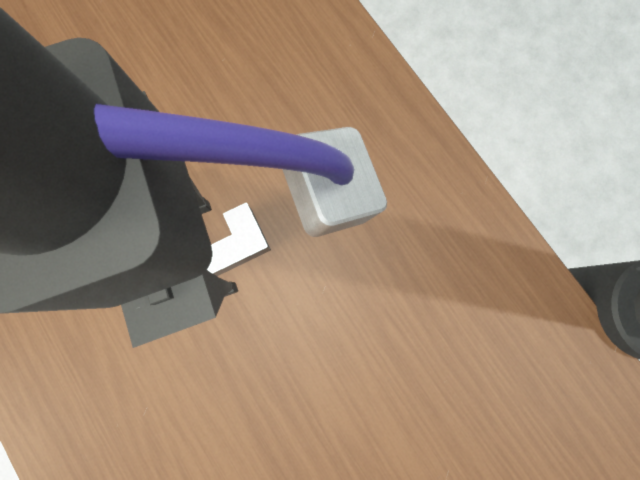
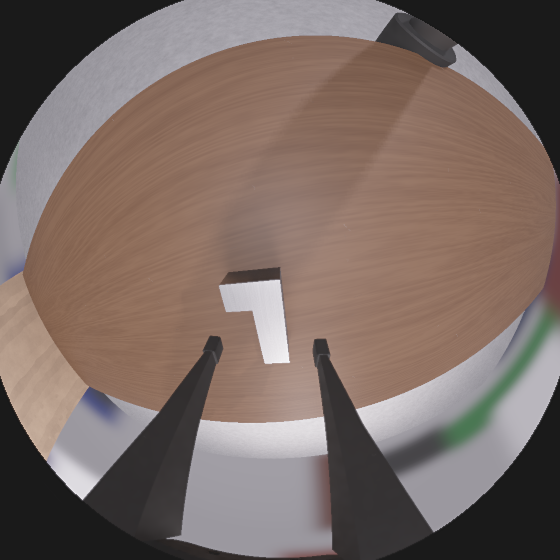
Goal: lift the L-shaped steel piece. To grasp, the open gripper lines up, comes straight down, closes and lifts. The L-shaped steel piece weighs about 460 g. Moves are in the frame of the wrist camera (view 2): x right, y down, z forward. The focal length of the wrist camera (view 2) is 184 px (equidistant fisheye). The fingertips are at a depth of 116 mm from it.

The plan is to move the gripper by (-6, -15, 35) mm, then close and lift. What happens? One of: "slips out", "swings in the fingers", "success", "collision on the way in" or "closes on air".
success
